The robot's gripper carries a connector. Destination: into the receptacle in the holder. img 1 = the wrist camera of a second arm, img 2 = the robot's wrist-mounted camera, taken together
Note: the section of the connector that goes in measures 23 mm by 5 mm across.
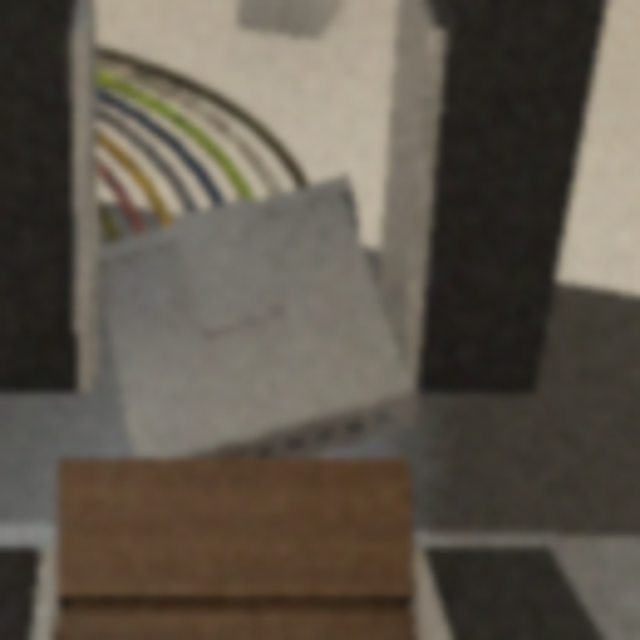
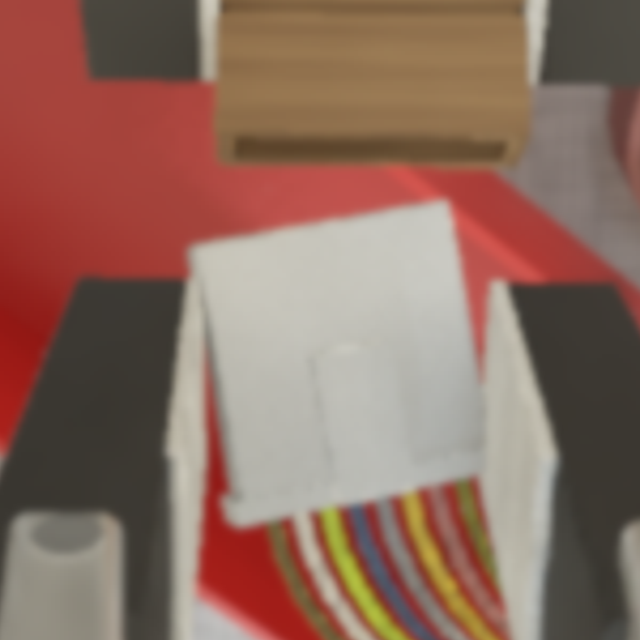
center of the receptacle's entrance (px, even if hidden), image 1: (231, 476)
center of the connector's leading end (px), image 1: (280, 448)
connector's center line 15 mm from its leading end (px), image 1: (239, 311)
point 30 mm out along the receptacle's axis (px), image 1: (226, 130)
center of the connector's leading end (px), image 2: (317, 223)
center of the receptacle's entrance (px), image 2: (369, 149)
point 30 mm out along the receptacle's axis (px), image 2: (372, 501)
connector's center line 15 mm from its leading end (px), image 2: (348, 390)
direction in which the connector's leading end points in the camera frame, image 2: [-0.18, -0.98, -0.01]
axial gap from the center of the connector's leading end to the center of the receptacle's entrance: 5 mm
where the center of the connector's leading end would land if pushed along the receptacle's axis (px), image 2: (317, 174)
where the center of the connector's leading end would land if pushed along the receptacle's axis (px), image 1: (281, 502)

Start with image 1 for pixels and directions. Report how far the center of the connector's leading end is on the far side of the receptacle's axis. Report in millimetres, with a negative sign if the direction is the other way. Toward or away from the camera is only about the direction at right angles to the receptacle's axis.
7

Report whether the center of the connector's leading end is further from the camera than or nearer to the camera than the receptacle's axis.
further

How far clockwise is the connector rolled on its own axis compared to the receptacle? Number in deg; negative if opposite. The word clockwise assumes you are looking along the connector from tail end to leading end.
10

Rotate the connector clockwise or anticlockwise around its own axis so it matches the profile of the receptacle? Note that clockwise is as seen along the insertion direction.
anticlockwise

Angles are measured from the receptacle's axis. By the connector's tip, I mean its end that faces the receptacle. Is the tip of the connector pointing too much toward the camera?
Yes

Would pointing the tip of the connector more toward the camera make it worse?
Yes

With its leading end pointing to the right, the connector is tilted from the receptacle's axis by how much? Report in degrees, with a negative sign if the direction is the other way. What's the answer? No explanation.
12

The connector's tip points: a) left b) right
b

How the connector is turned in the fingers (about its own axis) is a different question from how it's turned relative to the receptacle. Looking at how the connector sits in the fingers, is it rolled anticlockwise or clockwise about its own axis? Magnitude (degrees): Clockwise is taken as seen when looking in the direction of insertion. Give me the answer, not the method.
12° clockwise

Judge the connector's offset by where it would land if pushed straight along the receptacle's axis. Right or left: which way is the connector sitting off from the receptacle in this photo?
right

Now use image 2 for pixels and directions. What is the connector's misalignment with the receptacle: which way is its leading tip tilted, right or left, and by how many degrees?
Left, 10 degrees

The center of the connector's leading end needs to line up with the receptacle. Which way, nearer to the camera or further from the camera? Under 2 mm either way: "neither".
nearer
